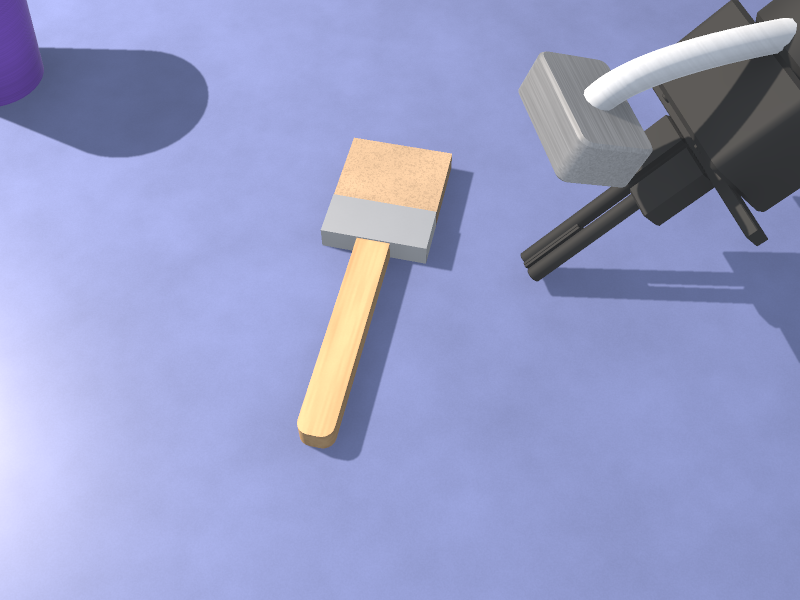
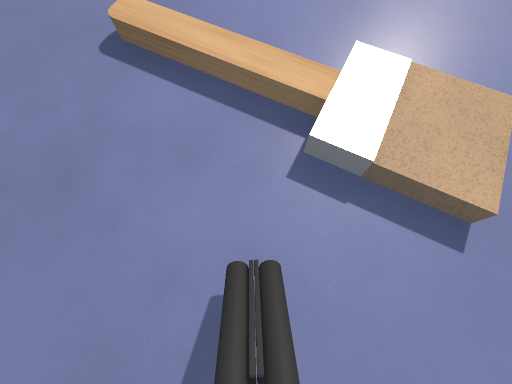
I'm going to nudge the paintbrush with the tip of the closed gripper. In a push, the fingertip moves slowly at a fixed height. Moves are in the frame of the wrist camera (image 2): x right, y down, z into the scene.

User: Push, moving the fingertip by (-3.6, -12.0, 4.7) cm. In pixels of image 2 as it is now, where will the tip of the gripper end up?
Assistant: (185, 10)

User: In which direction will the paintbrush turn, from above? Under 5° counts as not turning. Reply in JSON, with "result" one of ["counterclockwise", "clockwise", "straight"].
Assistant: {"result": "clockwise"}

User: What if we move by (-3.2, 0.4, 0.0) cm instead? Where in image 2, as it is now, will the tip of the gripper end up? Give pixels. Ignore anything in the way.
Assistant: (159, 282)
